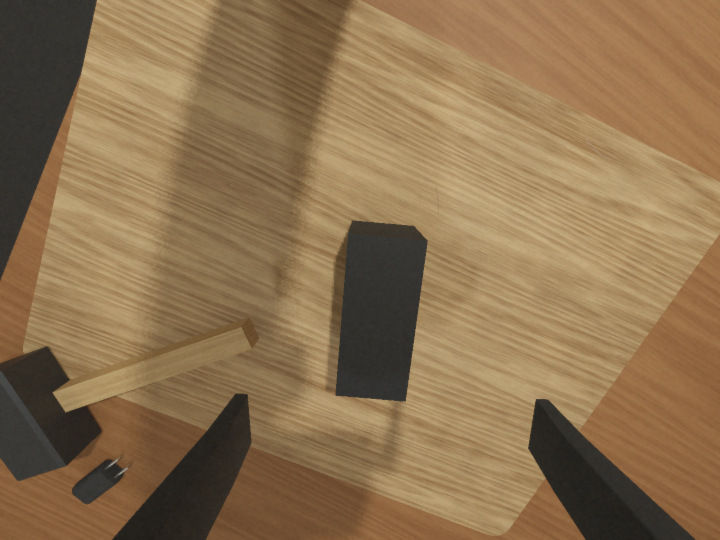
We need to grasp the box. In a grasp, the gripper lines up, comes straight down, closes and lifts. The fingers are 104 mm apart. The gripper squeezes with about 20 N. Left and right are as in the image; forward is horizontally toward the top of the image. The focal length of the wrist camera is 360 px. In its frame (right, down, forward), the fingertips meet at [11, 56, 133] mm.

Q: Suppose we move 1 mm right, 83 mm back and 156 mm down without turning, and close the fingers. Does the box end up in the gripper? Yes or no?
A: No
